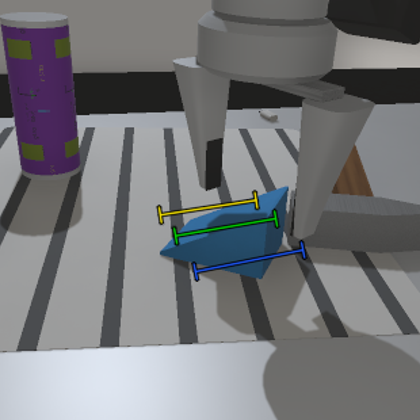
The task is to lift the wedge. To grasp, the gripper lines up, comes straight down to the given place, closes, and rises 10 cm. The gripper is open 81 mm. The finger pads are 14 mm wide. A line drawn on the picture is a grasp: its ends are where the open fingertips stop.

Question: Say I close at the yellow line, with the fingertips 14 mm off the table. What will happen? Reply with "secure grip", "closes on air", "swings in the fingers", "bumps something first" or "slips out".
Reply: closes on air
